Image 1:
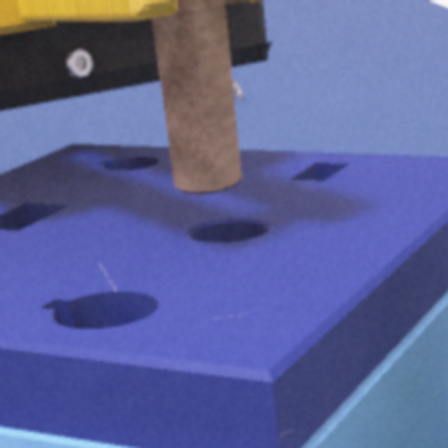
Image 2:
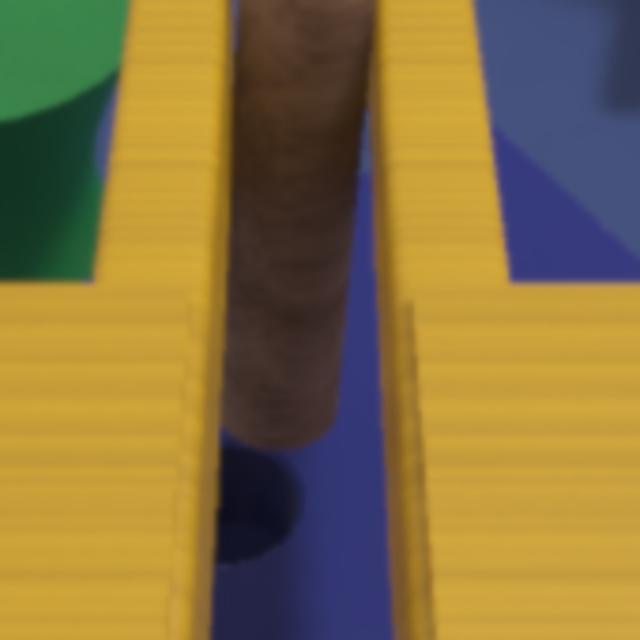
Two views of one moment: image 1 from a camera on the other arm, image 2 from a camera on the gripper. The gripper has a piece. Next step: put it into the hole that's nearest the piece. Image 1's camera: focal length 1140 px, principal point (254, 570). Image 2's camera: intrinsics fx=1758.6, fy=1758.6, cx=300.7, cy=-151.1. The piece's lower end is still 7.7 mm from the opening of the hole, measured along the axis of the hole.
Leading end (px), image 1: (208, 184)
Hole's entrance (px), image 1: (228, 230)
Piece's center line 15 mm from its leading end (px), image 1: (195, 72)
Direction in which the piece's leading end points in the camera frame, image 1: [0.09, 0.79, 0.61]
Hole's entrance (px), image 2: (227, 499)
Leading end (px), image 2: (275, 411)
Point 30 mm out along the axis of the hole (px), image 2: (218, 208)
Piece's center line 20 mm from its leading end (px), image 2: (291, 205)
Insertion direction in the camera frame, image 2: [0.00, 0.87, 0.49]
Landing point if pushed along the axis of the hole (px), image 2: (276, 480)
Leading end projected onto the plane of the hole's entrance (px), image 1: (213, 238)
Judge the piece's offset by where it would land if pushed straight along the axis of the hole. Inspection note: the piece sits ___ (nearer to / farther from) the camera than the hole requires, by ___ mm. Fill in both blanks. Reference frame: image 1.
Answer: Nearer to, 3.7 mm
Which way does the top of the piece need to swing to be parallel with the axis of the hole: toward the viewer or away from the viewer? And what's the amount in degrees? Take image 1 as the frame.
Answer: 5 deg away
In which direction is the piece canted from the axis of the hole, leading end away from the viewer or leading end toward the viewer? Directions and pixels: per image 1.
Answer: Away
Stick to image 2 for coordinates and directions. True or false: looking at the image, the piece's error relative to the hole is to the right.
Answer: True
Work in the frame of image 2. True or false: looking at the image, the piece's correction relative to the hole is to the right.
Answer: False
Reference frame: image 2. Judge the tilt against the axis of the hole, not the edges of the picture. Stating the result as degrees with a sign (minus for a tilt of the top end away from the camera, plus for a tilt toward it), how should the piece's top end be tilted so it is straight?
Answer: +3°
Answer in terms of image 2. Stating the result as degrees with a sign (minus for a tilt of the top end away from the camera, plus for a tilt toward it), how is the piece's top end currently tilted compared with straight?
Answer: -3°
